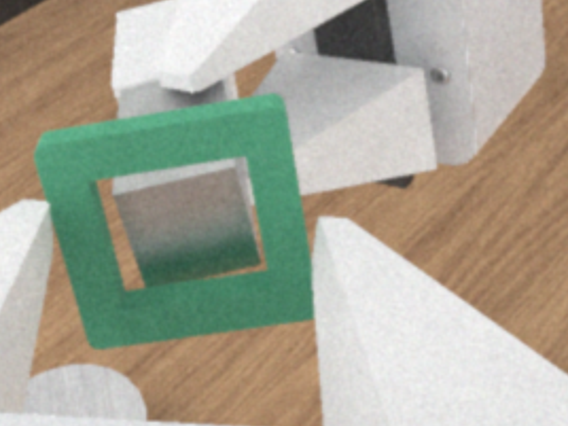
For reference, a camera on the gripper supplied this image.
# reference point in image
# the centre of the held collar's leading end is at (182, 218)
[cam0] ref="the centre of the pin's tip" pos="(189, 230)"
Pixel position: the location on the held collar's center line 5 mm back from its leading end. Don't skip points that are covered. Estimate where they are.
(181, 234)
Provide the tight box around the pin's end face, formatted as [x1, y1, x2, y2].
[112, 166, 262, 290]
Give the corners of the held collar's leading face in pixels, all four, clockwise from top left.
(37, 132), (283, 90), (317, 298), (94, 330)
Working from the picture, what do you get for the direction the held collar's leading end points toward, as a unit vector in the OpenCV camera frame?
[0.03, -0.40, 0.92]
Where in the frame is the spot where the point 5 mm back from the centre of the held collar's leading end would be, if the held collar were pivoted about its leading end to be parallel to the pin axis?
(183, 235)
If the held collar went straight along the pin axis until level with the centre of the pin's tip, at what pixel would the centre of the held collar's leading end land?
(182, 209)
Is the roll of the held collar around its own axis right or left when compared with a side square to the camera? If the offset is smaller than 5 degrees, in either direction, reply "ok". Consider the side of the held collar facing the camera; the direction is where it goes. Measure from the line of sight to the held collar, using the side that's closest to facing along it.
Left
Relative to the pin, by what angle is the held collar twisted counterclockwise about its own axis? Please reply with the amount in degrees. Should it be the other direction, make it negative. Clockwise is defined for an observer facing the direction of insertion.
-3
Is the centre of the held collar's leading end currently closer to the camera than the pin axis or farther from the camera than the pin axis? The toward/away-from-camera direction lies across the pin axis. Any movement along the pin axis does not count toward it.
Closer
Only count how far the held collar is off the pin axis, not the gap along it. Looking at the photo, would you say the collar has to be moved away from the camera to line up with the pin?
Yes
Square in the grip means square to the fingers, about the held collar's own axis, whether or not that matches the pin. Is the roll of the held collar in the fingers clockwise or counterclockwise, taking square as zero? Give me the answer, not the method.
Counterclockwise
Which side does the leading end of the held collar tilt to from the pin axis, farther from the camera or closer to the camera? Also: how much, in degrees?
Farther, 4 degrees
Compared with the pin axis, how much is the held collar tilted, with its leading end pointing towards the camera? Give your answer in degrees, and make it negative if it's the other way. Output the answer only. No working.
-4
